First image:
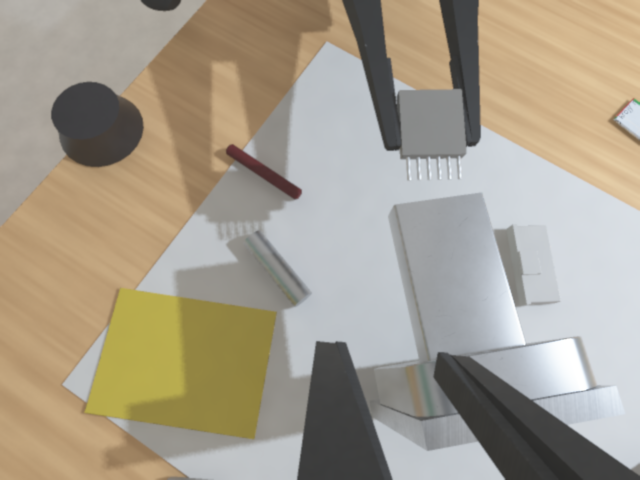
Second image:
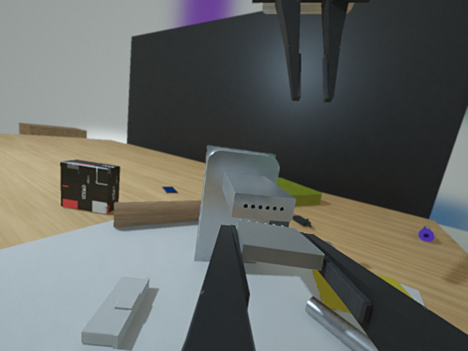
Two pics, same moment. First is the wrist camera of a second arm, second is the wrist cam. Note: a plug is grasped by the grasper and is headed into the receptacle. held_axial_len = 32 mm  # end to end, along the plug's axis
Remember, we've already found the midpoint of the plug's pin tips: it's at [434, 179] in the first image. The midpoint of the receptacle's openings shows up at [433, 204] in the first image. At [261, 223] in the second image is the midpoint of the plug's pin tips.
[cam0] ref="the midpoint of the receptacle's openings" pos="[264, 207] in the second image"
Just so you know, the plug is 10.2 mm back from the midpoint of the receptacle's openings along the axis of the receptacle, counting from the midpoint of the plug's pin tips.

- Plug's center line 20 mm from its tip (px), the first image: [430, 124]
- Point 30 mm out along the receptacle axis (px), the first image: [413, 125]
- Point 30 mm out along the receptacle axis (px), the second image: [291, 241]
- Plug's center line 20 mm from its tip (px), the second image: [272, 241]
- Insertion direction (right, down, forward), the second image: [-0.15, -0.21, 0.97]
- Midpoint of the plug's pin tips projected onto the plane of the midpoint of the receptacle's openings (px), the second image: [255, 214]
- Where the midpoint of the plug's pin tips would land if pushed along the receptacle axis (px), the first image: [441, 207]
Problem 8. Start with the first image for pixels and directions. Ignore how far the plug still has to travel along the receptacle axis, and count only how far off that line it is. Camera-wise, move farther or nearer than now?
Nearer
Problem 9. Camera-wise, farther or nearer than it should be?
Farther
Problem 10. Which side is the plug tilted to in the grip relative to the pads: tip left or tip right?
Left
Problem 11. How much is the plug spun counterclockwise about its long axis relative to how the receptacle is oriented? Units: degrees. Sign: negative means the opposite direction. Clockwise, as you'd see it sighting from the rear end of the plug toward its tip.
-2
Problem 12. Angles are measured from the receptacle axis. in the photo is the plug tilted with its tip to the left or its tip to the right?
left
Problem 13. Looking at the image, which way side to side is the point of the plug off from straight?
Left
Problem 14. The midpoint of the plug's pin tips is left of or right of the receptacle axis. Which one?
Right
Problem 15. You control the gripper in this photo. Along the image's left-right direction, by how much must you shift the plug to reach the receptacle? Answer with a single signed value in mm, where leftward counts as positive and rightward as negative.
+2.2 mm
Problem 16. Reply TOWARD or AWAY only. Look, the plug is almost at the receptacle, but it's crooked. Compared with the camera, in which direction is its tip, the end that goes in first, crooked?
AWAY
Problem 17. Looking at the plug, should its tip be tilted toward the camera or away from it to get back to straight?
toward
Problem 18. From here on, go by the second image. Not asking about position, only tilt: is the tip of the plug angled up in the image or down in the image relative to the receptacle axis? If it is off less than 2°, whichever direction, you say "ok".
Down
